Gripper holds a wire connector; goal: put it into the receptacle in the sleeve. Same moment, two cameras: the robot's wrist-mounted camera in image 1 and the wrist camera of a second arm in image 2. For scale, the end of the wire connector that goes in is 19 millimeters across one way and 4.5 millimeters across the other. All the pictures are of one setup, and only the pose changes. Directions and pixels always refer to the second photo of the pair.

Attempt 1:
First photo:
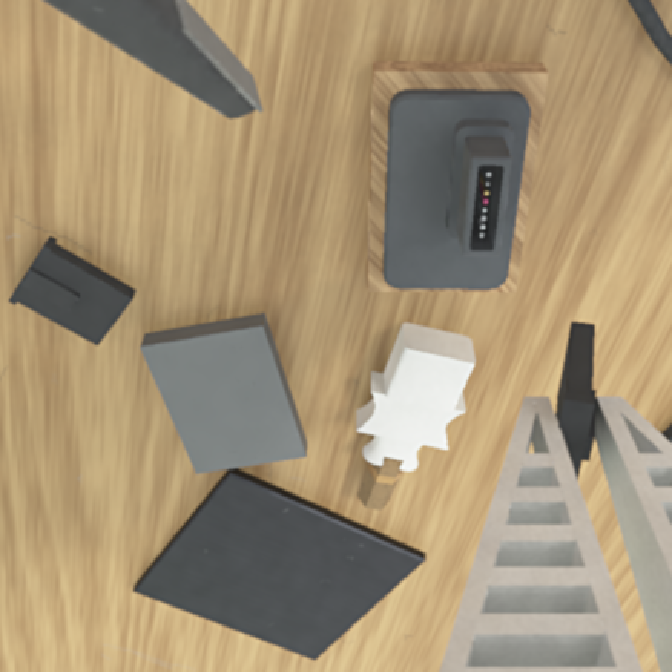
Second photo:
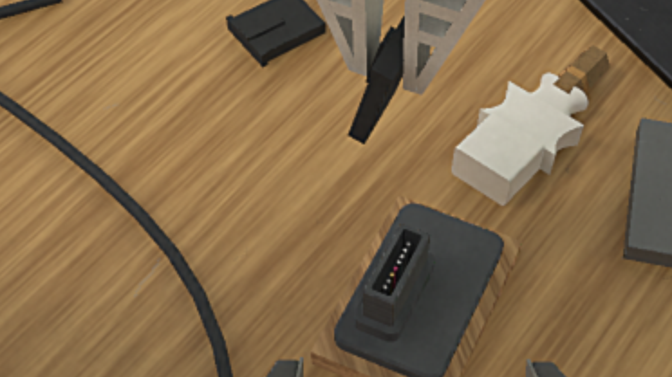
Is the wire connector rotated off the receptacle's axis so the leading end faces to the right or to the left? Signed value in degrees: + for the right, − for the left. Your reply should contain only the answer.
-13

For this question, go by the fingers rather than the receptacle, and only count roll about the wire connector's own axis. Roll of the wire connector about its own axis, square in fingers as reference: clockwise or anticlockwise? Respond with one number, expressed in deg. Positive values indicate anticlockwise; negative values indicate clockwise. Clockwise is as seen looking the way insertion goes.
0

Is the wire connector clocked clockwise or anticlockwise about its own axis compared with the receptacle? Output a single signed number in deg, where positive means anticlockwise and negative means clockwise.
1

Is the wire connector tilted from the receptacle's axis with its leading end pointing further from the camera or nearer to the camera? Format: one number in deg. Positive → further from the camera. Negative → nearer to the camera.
5

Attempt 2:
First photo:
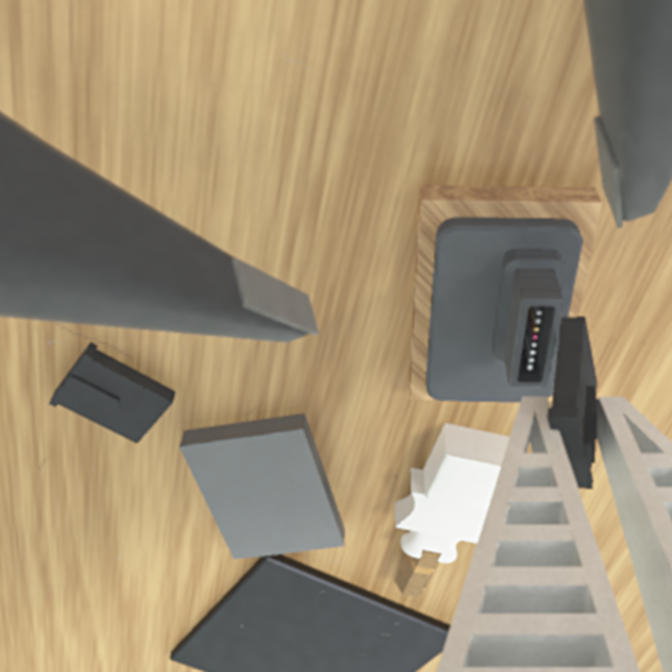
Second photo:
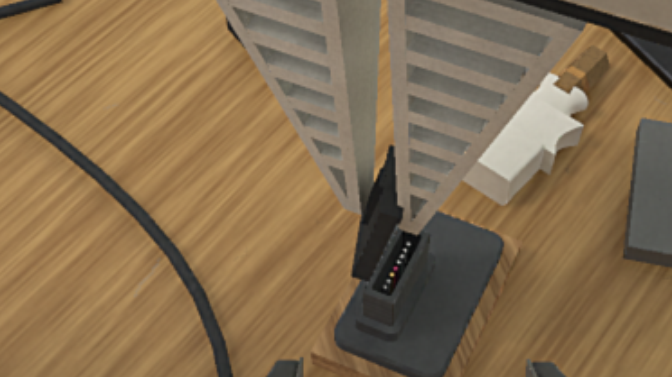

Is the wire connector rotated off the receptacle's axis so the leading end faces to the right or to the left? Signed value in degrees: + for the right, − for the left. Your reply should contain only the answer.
-15

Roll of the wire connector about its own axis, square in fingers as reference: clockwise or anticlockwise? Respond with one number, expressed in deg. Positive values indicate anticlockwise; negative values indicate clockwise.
18

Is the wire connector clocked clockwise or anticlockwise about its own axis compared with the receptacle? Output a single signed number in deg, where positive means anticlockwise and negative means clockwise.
17

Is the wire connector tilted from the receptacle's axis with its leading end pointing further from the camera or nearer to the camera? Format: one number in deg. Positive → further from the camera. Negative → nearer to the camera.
-4

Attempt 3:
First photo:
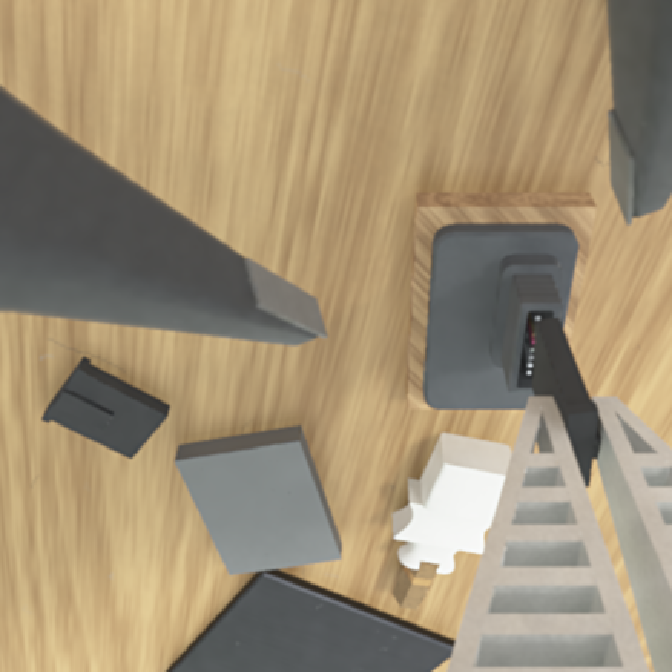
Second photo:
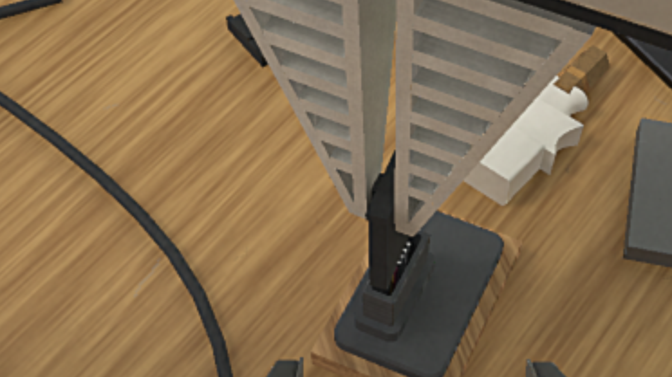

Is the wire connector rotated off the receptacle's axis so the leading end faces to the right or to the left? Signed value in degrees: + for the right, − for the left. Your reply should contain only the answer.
2

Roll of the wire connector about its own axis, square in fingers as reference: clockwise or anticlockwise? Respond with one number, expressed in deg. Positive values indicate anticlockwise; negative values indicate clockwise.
6

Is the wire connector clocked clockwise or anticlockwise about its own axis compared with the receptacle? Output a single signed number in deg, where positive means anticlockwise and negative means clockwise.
6

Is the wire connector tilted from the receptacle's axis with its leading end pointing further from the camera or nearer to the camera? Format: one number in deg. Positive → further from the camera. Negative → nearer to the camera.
-6

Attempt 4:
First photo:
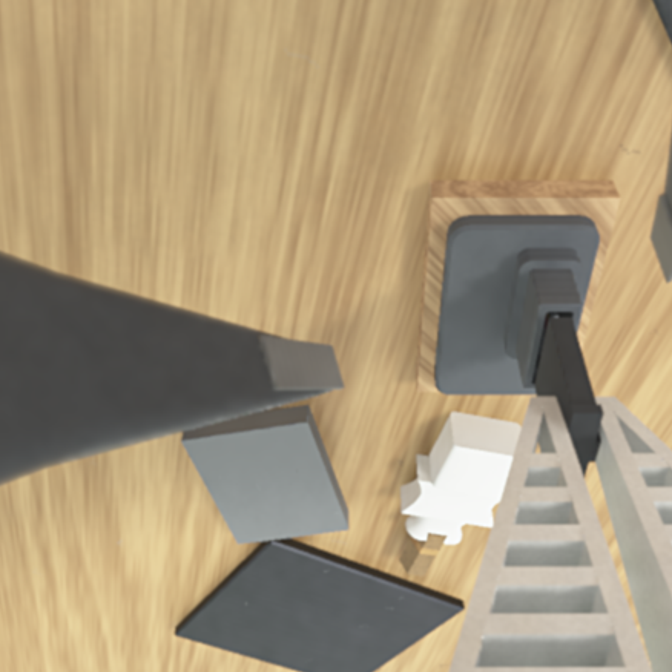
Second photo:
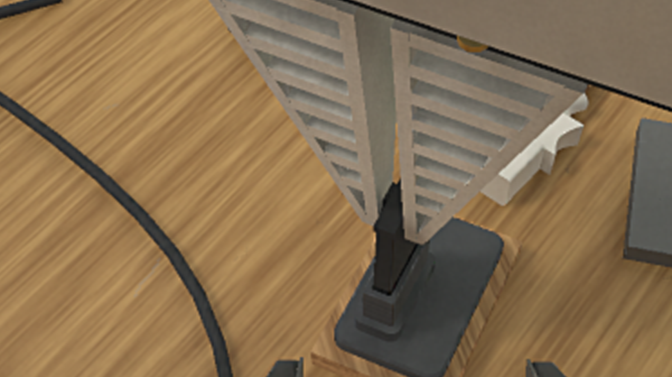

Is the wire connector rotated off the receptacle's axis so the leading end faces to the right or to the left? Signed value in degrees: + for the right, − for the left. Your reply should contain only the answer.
0

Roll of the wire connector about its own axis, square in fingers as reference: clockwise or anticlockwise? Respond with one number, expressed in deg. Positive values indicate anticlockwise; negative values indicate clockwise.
0

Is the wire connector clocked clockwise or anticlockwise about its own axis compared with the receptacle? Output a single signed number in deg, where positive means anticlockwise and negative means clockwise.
0

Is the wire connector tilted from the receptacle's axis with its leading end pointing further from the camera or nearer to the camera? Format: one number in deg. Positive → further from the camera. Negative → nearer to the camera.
0
